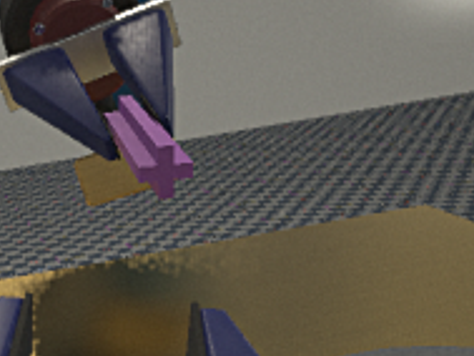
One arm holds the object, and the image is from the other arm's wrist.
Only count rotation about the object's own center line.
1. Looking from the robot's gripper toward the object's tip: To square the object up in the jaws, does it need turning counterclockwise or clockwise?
clockwise
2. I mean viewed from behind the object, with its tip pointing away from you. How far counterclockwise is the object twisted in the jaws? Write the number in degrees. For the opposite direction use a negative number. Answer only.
16
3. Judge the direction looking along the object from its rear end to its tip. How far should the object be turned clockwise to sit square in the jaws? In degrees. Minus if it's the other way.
16
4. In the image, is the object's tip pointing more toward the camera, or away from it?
toward
